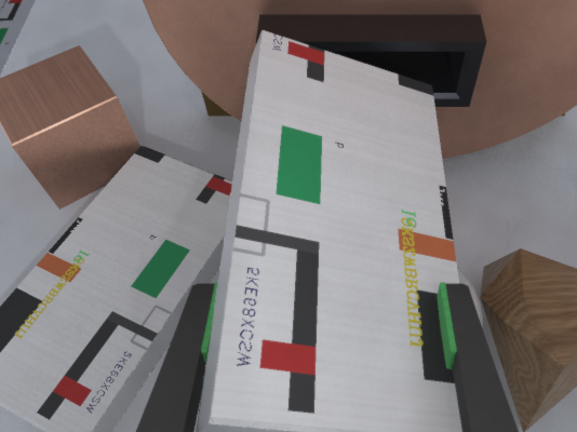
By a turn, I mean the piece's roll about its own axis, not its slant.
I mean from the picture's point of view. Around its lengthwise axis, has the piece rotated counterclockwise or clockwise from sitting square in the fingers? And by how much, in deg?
clockwise, 23 deg
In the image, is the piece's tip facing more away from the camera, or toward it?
away
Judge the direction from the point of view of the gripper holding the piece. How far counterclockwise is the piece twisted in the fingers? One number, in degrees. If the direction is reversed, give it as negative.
-23
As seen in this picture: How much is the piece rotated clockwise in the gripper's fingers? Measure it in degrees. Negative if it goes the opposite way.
+23
